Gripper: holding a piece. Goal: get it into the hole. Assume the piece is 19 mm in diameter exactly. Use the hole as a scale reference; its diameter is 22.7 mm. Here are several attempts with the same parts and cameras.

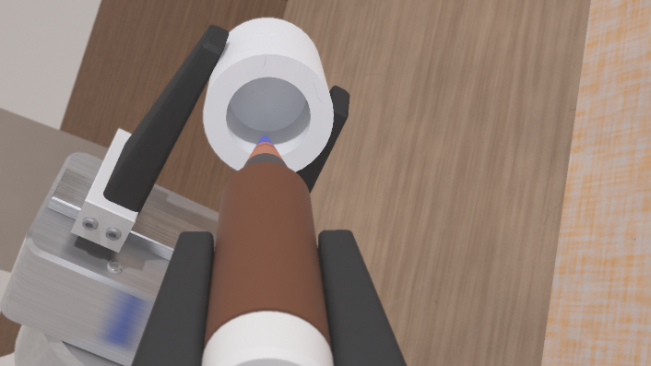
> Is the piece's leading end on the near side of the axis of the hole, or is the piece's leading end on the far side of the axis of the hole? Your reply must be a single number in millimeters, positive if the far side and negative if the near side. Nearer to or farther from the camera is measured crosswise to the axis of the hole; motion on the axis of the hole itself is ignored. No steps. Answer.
+1
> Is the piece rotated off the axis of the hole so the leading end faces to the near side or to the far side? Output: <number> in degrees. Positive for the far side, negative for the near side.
0
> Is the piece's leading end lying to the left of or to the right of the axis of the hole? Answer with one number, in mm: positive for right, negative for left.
-1
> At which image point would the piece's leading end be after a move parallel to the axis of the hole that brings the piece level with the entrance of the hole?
(264, 123)

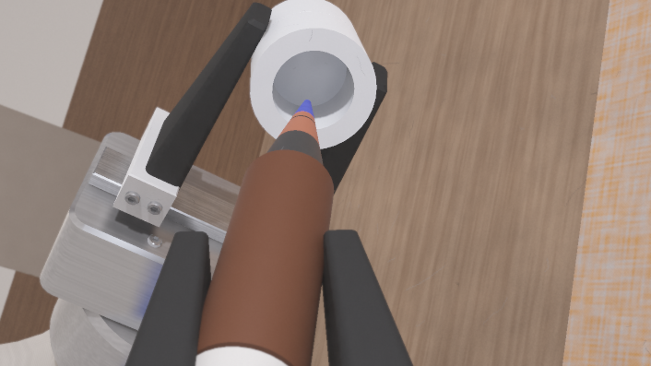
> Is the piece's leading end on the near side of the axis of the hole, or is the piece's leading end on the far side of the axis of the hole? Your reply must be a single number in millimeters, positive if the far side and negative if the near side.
-5
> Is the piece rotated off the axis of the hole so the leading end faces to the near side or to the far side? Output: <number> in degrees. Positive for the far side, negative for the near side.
-7
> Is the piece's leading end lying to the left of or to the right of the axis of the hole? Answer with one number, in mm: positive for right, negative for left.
-2
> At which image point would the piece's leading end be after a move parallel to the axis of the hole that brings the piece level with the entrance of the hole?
(302, 76)

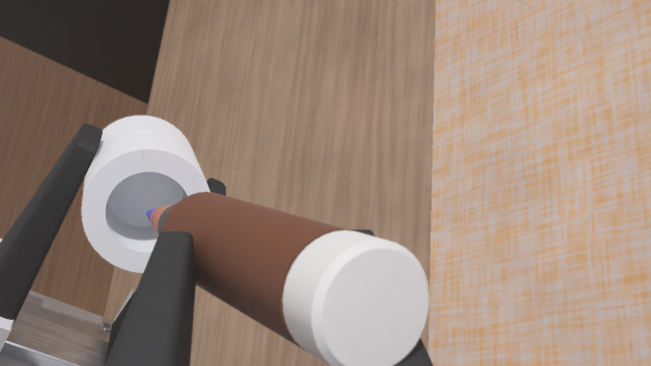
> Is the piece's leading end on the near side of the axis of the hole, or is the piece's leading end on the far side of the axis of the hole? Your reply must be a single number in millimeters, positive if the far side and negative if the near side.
-3
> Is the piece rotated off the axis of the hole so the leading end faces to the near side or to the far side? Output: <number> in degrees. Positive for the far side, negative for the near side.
+9
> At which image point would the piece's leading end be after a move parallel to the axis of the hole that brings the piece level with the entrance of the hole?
(147, 201)

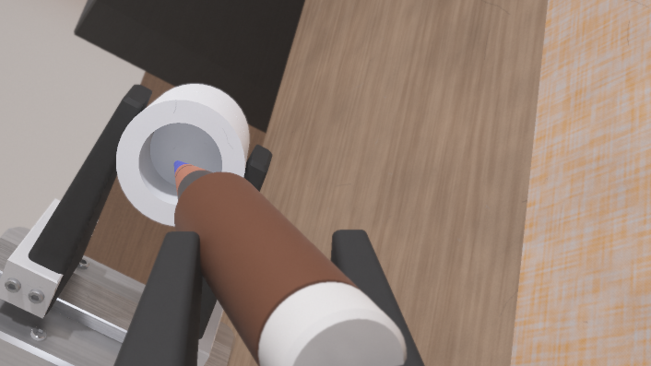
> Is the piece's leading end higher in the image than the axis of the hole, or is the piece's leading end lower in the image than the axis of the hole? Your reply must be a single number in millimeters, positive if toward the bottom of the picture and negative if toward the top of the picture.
-3
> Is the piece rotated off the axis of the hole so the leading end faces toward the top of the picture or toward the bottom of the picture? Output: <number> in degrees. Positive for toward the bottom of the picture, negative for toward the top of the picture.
-5
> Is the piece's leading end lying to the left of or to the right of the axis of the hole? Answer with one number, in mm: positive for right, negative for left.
+1
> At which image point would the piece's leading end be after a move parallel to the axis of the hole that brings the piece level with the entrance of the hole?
(182, 155)

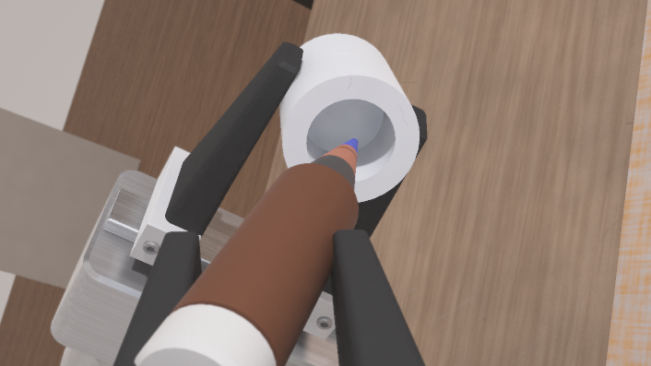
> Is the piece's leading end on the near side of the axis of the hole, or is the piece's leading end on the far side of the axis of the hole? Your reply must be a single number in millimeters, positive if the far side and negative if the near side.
-1
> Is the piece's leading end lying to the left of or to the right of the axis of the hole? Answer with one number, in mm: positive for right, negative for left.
+1
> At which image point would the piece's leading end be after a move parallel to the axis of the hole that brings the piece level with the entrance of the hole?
(352, 136)

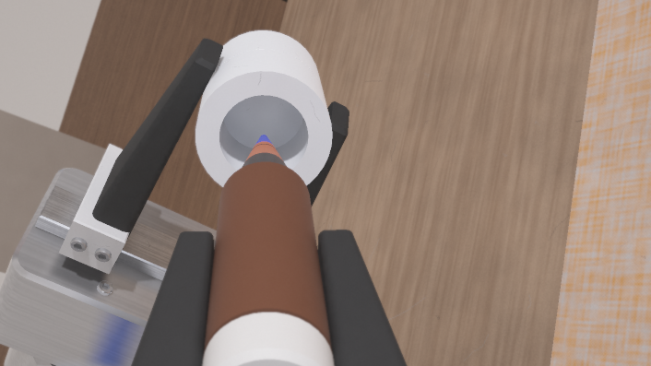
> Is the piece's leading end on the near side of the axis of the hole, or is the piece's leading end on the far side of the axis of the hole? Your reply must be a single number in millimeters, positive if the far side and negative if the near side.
0
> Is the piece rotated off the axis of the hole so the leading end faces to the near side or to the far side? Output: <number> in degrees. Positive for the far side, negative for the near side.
0
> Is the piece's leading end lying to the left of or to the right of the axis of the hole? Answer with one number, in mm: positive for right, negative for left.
0
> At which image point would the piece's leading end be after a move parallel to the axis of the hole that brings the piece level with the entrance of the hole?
(263, 137)

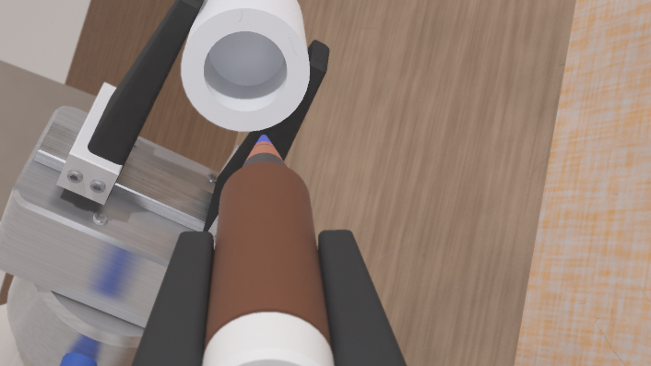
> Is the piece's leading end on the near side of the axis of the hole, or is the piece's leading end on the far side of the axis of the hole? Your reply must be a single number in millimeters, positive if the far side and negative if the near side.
+10
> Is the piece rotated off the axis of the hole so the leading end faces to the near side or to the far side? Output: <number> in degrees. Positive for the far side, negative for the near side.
+3
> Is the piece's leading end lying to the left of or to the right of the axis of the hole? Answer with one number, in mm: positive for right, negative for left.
+5
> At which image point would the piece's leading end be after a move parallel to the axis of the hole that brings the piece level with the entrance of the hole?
(264, 108)

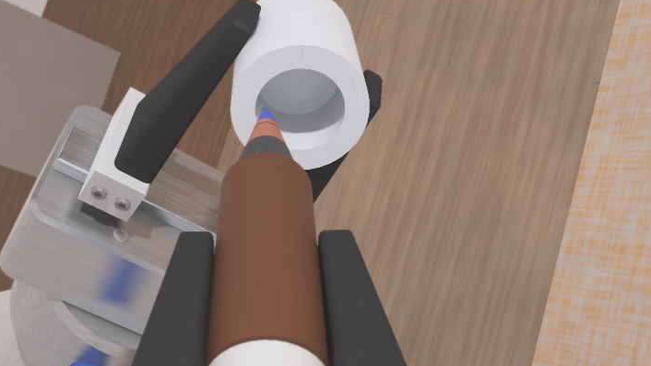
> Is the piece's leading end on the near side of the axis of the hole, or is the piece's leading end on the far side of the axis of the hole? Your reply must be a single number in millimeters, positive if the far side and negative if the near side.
-1
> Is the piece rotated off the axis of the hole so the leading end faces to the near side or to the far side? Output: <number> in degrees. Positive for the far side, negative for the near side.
+1
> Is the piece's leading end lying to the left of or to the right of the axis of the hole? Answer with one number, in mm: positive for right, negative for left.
-8
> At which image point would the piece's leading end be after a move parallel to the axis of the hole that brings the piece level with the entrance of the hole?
(266, 108)
